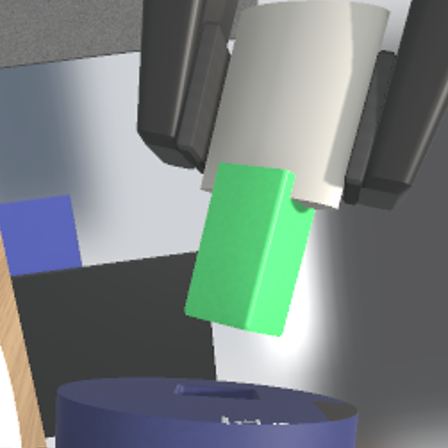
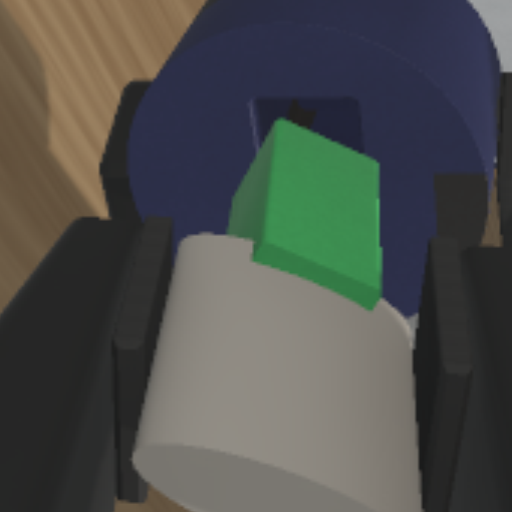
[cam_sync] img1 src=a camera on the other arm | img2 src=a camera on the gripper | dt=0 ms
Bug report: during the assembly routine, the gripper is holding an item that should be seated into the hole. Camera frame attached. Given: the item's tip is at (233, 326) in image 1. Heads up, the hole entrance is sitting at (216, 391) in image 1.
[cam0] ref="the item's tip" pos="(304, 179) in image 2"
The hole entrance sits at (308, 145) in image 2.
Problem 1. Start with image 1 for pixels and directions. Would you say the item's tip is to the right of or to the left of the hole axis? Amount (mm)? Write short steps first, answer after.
Tip at (233, 326), hole at (216, 391)
Gap along the axis ≈ 9.6 mm
Pushed straight in, it lands at (228, 390)
Its miss has a component of 11.5 px right
Scale that way ≈ 6.75 px/mm
Offset = 11.5 / 6.75 = 1.7 mm
Answer: 1.7 mm right

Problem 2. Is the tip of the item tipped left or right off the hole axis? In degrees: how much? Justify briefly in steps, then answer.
Tip at (233, 326)
30 mm back along its center line: (286, 114)
If it were straight, that would be at (249, 109)
The difference has a component of 36.5 px right
At about 7.2 px/mm, that's 36.5 / 7.2 = 5.1 mm
Its back end leans asin(5.1 / 30) = 10° that way, so its tip points left
Answer: 10° left

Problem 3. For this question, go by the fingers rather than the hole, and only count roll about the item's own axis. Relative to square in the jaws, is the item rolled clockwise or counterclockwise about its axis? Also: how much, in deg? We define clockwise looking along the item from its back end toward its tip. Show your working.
Across its tip, its midline runs from (203, 318) to (264, 334)
Square in the fingers, that would run from (198, 317) to (268, 334)
So it's rolled about 23° clockwise
Answer: 23° clockwise

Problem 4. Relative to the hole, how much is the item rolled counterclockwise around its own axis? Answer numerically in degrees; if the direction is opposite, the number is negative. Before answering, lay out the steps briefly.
Across its tip, its midline runs from (203, 318) to (264, 334)
Matched to the hole, that would run from (198, 317) to (268, 334)
So it's rolled about 33° clockwise
Answer: -33

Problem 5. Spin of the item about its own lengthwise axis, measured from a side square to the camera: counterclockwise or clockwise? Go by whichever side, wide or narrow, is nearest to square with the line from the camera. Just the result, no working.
Clockwise

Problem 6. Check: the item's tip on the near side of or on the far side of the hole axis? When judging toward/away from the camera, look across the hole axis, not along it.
Far side

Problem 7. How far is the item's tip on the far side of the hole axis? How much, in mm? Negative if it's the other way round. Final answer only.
1.7

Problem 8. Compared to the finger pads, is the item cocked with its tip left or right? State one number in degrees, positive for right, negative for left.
0
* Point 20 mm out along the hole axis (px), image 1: (227, 251)
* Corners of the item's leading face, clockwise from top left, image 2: (279, 117), (376, 160), (327, 238), (234, 198)
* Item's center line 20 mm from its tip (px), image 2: (295, 302)
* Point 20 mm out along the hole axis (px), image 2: (266, 253)
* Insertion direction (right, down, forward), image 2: [0.23, -0.52, 0.82]
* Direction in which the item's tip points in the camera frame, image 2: [0.07, -0.51, 0.85]
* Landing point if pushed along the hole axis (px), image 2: (322, 132)

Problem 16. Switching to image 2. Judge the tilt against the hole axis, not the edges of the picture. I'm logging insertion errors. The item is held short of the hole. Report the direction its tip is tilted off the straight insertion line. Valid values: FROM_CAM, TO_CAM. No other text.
FROM_CAM

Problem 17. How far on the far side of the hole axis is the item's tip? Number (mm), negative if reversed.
-2.3

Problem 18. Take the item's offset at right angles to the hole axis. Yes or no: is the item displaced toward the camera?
Yes
